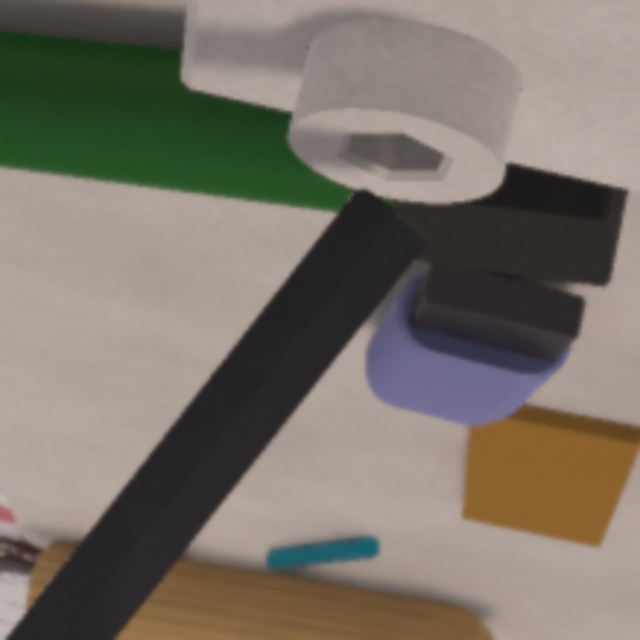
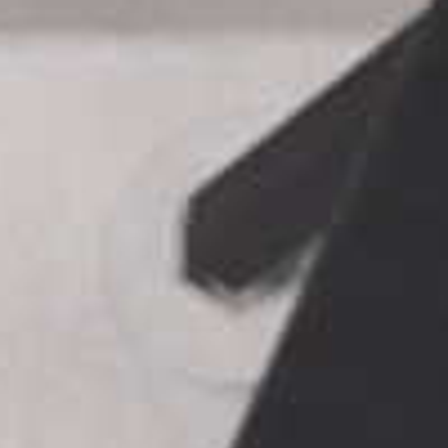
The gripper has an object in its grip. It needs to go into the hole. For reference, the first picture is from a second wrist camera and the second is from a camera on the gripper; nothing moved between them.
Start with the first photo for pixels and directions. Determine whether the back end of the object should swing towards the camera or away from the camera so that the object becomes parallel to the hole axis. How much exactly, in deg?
16° towards

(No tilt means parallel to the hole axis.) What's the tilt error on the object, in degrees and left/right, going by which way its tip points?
25° right

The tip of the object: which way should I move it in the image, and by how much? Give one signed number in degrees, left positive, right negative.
25°

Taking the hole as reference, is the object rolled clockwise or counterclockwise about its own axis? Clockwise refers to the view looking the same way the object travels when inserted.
clockwise

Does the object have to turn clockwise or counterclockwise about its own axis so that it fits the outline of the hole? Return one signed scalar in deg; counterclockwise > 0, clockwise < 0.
5

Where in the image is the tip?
(394, 212)

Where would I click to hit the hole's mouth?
(394, 157)

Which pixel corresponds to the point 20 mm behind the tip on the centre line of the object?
(215, 439)

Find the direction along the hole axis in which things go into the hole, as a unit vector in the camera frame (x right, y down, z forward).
[0.25, -0.93, 0.26]

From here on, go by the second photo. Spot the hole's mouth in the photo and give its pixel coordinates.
(243, 241)

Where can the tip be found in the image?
(232, 236)

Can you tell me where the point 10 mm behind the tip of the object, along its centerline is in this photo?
(323, 167)

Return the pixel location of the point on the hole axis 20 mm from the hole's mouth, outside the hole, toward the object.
(270, 211)

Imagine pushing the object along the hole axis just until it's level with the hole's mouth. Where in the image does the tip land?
(228, 242)

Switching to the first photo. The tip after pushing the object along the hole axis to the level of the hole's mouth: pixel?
(406, 160)
